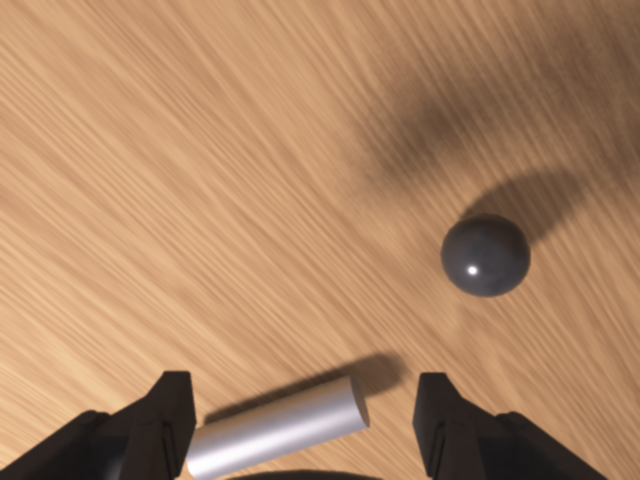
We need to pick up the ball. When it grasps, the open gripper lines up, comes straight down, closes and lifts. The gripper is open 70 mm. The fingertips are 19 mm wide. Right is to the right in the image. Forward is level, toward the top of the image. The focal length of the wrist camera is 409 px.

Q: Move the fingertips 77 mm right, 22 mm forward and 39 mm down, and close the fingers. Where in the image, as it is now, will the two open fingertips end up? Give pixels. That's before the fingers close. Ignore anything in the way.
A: (416, 274) and (594, 277)

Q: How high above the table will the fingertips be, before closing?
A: 40 mm

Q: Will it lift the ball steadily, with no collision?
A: No.

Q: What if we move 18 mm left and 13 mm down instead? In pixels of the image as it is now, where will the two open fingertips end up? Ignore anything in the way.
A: (152, 369) and (355, 370)
